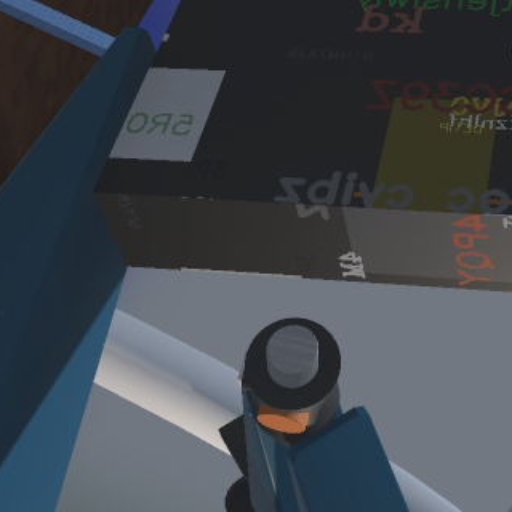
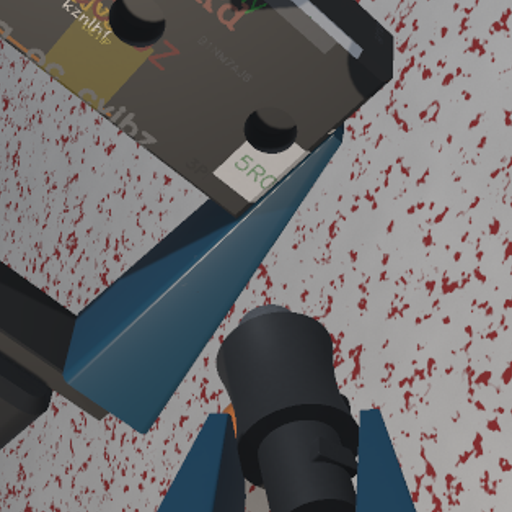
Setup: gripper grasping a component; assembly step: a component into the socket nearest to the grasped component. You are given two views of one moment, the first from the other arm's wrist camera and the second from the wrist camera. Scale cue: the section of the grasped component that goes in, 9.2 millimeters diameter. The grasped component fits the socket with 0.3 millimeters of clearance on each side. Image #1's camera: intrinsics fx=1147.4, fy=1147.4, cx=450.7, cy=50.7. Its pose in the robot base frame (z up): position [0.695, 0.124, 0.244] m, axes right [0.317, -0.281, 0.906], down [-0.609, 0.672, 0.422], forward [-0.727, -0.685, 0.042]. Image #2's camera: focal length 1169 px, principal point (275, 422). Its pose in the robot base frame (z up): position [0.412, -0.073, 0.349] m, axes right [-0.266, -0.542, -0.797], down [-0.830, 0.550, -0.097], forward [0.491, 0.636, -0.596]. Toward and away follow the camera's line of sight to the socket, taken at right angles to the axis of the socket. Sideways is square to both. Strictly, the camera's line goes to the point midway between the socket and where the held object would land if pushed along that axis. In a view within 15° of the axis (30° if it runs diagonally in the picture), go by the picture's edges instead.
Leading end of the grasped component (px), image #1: (292, 349)
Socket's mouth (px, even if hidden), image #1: (235, 158)
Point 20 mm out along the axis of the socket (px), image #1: (261, 245)
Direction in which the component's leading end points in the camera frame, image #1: [0.09, -0.58, -0.81]
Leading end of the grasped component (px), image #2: (267, 327)
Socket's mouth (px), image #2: (270, 130)
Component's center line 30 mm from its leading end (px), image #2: (306, 478)
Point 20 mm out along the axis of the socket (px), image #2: (261, 196)
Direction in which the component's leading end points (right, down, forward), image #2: [-0.18, -0.71, 0.68]
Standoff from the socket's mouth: 54.3 mm
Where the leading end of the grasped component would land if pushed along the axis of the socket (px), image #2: (292, 125)
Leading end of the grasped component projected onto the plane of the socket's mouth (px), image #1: (227, 139)
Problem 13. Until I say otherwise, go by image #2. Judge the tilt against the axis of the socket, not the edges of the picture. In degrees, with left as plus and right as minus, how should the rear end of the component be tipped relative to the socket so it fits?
+15°
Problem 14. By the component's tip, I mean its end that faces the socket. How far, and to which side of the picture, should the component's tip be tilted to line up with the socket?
15° to the right
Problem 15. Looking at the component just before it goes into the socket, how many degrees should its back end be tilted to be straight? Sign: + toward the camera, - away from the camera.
-2°
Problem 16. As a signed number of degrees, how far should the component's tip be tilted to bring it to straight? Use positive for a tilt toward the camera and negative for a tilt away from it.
+2°
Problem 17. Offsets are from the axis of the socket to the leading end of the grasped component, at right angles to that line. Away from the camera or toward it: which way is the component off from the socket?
toward
